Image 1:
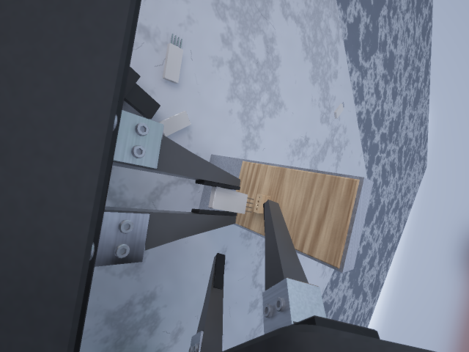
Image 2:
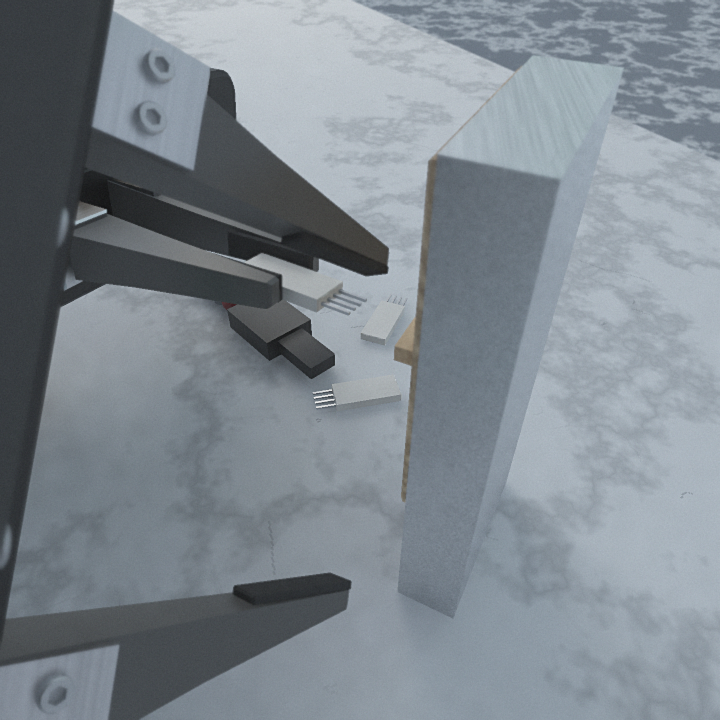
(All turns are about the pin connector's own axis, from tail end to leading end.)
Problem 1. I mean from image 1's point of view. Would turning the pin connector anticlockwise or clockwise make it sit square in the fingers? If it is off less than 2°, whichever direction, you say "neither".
neither
